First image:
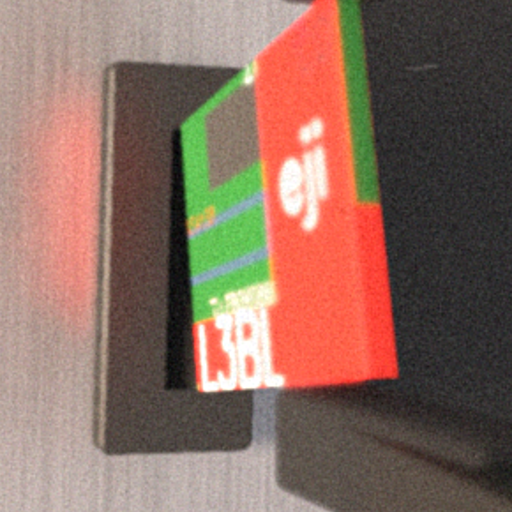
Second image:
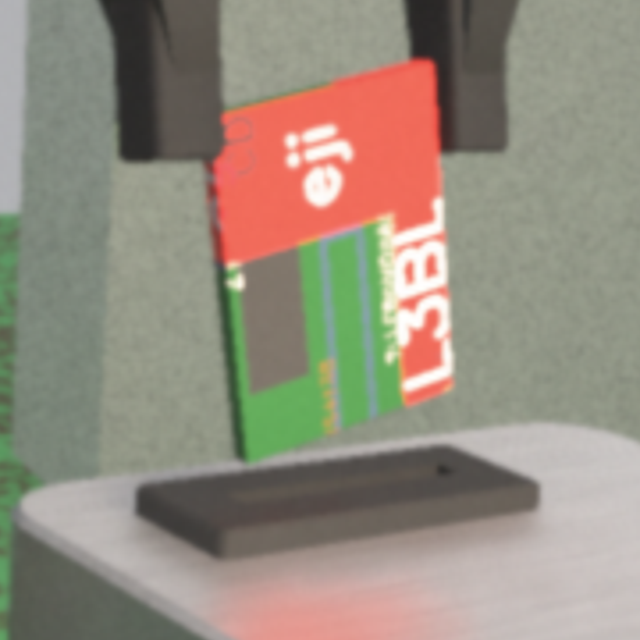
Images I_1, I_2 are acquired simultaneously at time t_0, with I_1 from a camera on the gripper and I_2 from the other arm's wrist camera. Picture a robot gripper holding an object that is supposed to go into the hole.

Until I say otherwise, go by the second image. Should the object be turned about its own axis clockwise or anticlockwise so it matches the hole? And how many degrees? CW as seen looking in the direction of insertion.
1.6 degrees clockwise
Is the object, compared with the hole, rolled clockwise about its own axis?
no
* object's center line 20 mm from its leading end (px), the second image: (329, 219)
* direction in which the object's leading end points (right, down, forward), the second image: [0.05, 0.92, 0.40]
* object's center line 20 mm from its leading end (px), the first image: (287, 214)
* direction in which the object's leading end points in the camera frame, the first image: [-0.21, 0.20, 0.96]
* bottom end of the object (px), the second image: (346, 423)
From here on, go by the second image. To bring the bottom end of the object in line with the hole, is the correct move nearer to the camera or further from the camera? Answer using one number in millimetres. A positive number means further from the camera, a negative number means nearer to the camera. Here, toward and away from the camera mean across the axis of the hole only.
0.9
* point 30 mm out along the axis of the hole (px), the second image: (369, 167)
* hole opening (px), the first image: (183, 259)
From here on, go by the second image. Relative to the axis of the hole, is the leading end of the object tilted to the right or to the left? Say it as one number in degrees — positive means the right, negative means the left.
8.2
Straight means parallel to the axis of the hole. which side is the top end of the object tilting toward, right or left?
left
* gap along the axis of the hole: 6.1 mm
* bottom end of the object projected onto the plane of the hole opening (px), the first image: (179, 250)
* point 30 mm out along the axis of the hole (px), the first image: (327, 287)
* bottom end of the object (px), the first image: (200, 254)
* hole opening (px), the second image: (345, 483)
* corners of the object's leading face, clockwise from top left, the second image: (234, 459), (437, 383), (451, 389), (247, 466)
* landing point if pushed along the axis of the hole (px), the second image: (341, 485)
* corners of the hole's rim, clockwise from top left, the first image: (171, 128), (202, 129), (195, 389), (164, 390)
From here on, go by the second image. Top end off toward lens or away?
toward
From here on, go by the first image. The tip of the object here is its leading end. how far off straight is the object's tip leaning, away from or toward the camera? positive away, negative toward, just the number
+3.8°
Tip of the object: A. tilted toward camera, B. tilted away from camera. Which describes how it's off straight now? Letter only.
B
